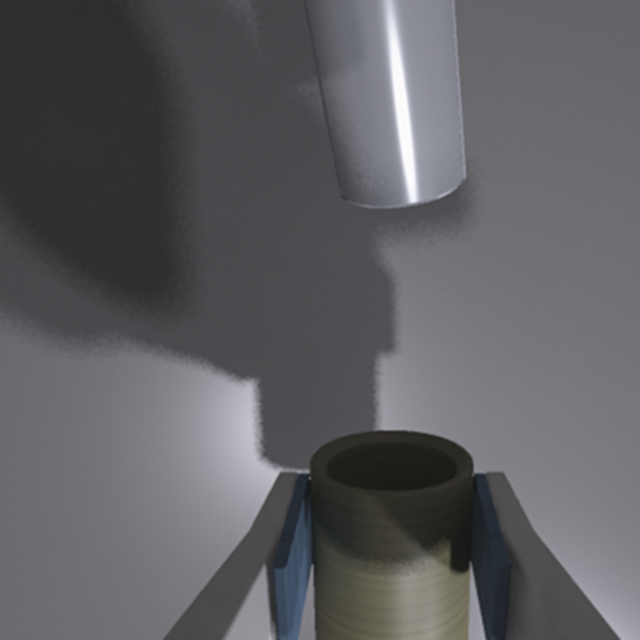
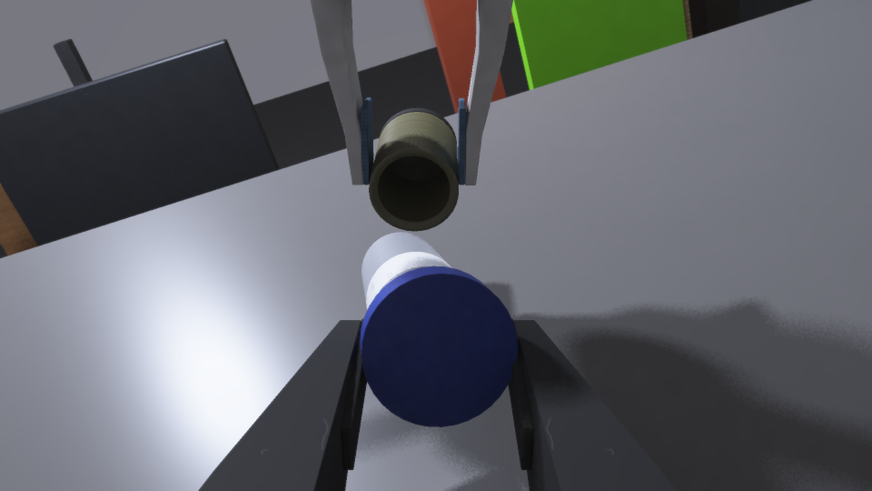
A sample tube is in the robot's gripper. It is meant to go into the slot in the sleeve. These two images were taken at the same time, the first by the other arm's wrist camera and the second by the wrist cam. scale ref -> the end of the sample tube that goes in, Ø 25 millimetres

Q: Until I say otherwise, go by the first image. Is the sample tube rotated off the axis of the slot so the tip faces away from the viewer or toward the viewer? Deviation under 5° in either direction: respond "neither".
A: away
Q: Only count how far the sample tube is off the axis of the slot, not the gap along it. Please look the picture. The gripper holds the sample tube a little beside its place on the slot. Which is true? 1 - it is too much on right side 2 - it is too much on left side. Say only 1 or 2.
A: 1
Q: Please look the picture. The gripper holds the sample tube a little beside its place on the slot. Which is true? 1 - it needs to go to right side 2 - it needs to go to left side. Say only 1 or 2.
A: 2
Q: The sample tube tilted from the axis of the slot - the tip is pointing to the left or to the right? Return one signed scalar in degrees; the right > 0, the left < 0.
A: 7.7
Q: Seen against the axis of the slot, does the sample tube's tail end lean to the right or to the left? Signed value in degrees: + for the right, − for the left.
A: -7.7
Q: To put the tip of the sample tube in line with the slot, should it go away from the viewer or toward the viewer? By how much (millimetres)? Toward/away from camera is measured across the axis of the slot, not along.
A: toward, 1.7 mm
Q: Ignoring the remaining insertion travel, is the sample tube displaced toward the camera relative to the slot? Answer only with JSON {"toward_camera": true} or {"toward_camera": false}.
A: {"toward_camera": false}
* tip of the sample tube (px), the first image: (402, 186)
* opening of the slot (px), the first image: (391, 457)
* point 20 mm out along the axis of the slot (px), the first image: (391, 366)
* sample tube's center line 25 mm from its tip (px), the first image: (384, 46)
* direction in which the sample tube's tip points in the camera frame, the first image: [0.14, 0.82, 0.55]
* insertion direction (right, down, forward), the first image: [0.00, 0.98, 0.21]
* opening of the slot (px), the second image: (413, 191)
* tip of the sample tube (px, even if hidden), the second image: (400, 270)
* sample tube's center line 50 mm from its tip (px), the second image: (416, 302)
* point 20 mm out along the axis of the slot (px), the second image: (411, 215)
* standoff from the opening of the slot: 56.1 mm
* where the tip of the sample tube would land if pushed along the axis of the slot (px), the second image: (408, 195)
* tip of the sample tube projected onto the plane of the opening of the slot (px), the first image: (401, 454)
